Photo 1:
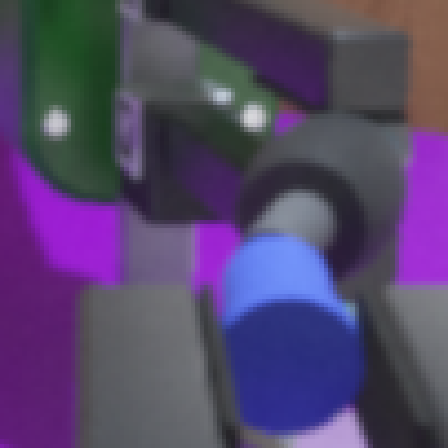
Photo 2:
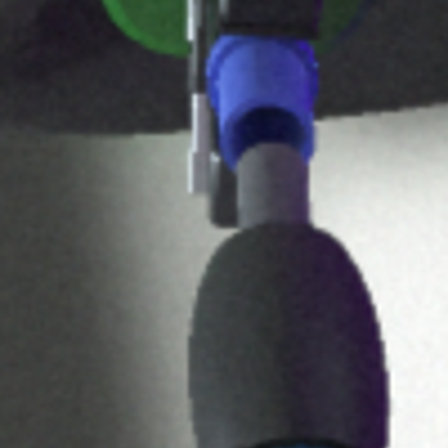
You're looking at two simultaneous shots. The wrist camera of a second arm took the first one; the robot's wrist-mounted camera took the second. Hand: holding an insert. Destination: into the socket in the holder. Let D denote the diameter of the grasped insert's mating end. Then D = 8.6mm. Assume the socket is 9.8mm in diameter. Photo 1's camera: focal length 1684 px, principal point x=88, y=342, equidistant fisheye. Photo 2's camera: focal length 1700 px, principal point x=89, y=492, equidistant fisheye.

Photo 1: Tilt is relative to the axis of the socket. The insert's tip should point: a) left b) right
b
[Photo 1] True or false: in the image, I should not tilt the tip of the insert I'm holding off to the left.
True
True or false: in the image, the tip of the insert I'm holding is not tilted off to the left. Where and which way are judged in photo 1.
False
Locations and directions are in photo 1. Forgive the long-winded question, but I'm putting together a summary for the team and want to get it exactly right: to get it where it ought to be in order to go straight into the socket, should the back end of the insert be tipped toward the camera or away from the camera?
Toward
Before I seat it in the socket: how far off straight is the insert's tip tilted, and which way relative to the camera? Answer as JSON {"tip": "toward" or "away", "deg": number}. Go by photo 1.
{"tip": "toward", "deg": 6}
